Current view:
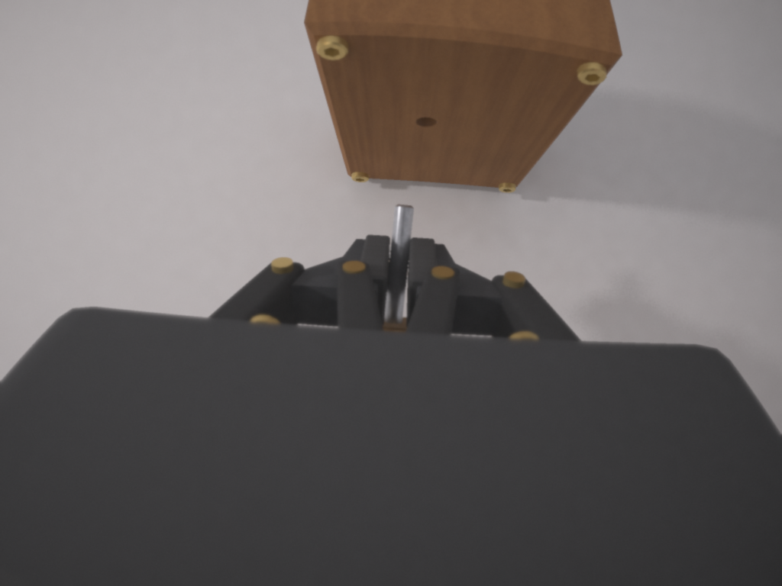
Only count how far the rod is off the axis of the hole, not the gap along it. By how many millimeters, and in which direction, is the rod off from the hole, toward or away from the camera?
6.4 mm toward the camera
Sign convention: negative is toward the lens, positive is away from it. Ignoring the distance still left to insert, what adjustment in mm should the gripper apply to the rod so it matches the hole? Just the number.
6.4
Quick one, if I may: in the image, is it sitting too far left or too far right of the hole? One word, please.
left
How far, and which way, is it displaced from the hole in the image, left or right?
4.5 mm left
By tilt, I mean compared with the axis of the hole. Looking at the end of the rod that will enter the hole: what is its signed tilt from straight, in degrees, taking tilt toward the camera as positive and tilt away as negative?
15°
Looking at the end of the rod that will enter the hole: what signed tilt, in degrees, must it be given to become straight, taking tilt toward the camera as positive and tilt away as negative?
-15°
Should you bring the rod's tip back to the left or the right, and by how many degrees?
The left, 3°
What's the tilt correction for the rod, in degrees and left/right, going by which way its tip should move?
3° left
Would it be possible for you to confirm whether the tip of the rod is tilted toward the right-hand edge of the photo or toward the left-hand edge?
It is tilted toward the right-hand edge.
